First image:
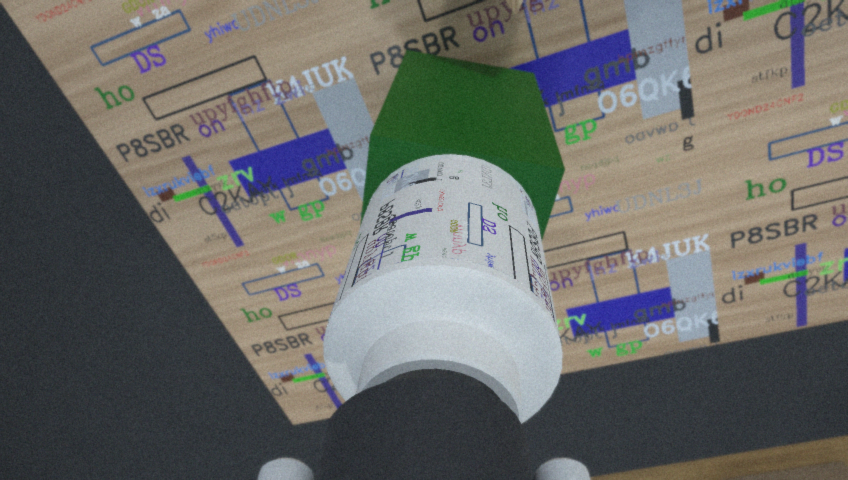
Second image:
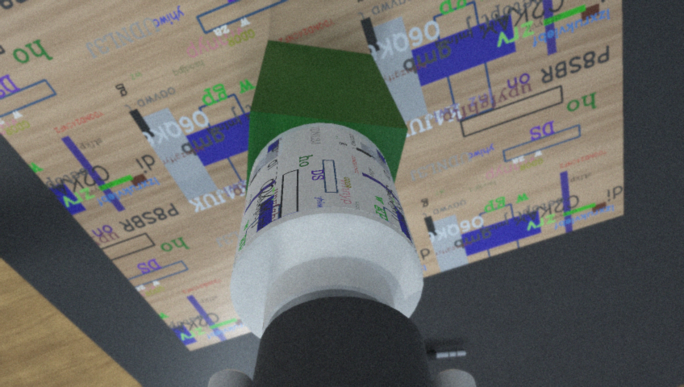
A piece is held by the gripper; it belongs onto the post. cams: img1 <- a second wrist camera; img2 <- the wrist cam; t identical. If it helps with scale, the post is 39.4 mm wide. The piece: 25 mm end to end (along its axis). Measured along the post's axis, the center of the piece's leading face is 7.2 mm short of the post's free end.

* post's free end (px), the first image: (436, 419)

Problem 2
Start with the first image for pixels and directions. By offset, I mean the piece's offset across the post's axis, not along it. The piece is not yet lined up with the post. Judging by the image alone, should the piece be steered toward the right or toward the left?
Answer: Toward the right
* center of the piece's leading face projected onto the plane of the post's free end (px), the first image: (426, 422)

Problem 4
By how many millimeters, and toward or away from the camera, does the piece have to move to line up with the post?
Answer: 1 mm toward the camera.

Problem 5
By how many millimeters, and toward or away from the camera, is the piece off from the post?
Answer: 1 mm away from the camera.
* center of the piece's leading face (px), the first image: (424, 448)

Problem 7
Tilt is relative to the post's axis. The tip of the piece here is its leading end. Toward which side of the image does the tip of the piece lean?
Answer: Left

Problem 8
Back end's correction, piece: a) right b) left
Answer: b
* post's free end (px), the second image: (331, 337)
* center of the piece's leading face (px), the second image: (341, 355)
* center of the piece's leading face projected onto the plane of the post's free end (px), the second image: (339, 333)
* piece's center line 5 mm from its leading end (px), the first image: (424, 468)
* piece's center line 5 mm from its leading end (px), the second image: (341, 370)

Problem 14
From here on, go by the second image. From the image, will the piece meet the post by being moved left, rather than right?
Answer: Yes
